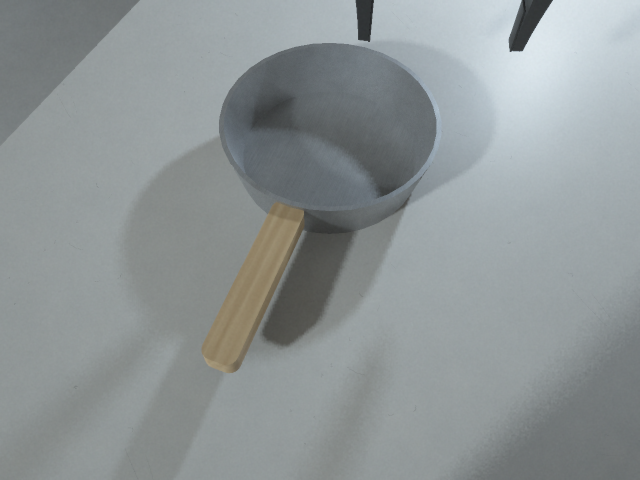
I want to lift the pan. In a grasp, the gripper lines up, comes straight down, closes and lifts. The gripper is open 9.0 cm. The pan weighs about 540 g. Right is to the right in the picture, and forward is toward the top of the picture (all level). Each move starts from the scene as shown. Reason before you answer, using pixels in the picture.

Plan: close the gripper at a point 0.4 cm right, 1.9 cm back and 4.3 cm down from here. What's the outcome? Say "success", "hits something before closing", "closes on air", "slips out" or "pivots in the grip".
Open fingertips: [372, 104] and [501, 114]
Their height above the table: 4.9 cm
Way in: clear.
Between the pads: nothing. They close 0.6 cm short of it.
Answer: closes on air

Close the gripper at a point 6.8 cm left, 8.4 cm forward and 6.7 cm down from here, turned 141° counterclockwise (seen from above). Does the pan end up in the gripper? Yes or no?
Open fingertips: [293, 10] and [373, 63]
Their height above the table: 2.5 cm
Way in: a finger hits the pan at [377, 53].
Answer: No
